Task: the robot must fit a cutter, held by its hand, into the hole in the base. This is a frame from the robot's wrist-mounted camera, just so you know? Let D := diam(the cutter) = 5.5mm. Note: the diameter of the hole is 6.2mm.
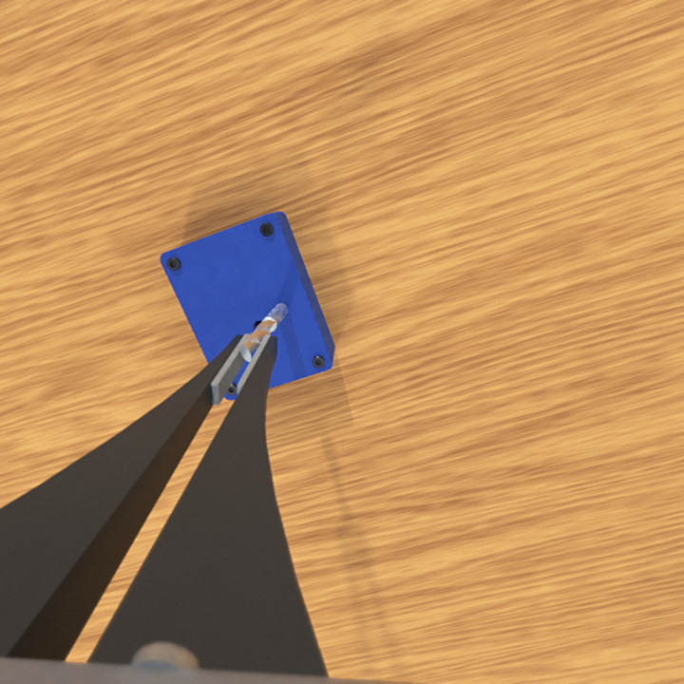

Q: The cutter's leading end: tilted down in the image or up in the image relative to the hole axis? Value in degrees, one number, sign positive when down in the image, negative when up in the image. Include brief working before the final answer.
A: Leading end at [281, 309]
50 mm back along its center line: [255, 341]
If it were straight, that would be at [255, 349]
The difference has a component of 7.6 px up in the image
At about 3.05 px/mm, that's 7.6 / 3.05 = 2.5 mm
Its back end leans asin(2.5 / 50) = 3° that way, so its leading end points down in the image
Answer: 3
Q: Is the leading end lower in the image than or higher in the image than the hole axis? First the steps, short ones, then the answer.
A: Leading end at [281, 309], hole at [260, 327]
Gap along the axis ≈ 1.5 mm
Pushed straight in, it lands at [282, 308]
Its miss has a component of 19.1 px up in the image
Scale that way ≈ 2.28 px/mm
Offset = 19.1 / 2.28 = 8.4 mm
Answer: Higher
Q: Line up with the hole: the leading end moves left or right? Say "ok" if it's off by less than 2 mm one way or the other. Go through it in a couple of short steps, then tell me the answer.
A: Leading end at [281, 309], hole at [260, 327]
Gap along the axis ≈ 1.5 mm
Pushed straight in, it lands at [282, 308]
Its miss has a component of 22.4 px right
Scale that way ≈ 2.35 px/mm
Offset = 22.4 / 2.35 = 9.5 mm
Answer: Left
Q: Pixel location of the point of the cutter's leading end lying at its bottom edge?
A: [281, 314]
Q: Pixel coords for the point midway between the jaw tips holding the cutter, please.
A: [258, 342]
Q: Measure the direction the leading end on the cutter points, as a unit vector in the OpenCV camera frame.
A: [0.04, -0.27, 0.96]
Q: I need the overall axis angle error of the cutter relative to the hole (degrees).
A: 3
